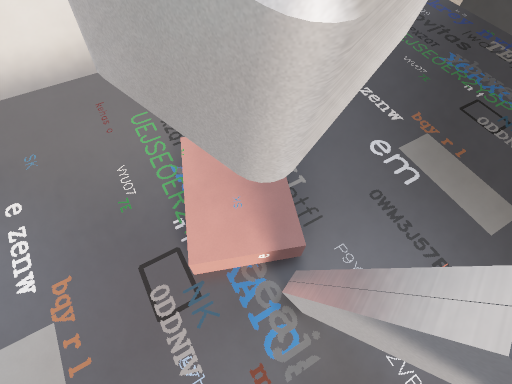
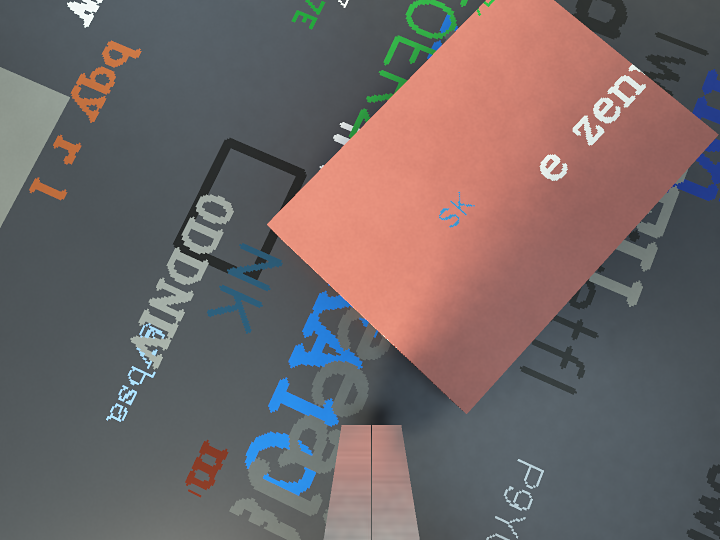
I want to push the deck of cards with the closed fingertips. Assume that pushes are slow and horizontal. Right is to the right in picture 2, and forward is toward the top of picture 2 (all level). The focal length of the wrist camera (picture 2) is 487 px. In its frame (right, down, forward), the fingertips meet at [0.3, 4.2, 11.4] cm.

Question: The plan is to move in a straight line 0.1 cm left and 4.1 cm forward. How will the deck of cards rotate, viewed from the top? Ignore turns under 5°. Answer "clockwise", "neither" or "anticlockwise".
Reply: clockwise
